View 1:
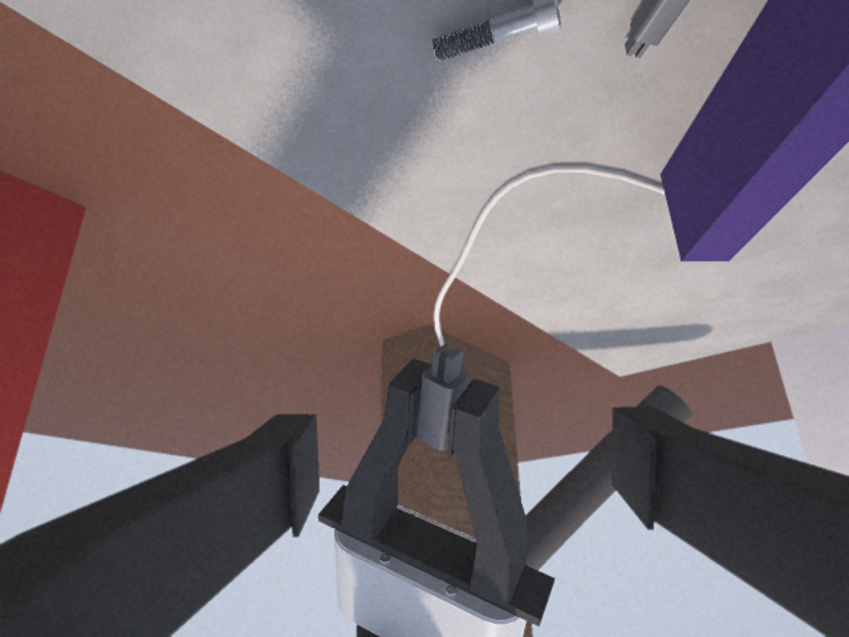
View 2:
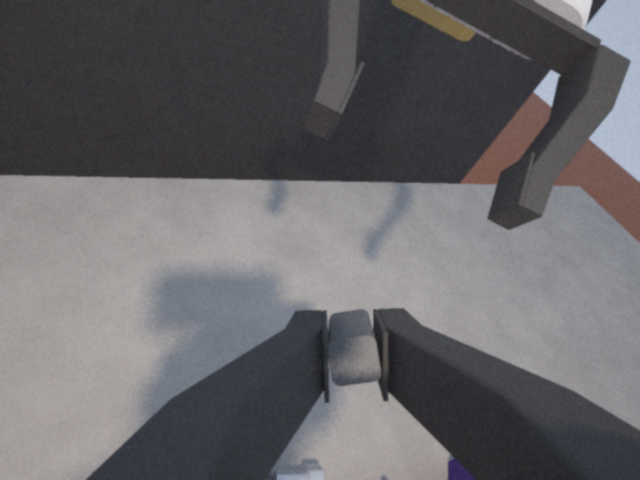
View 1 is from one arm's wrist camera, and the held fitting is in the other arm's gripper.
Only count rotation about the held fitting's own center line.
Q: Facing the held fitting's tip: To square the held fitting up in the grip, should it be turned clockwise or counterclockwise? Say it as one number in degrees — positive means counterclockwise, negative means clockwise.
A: +8

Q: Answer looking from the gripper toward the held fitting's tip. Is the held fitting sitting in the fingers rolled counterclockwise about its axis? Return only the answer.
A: yes

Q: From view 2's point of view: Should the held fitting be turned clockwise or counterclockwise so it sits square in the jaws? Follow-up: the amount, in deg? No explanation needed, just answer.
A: 8 degrees clockwise
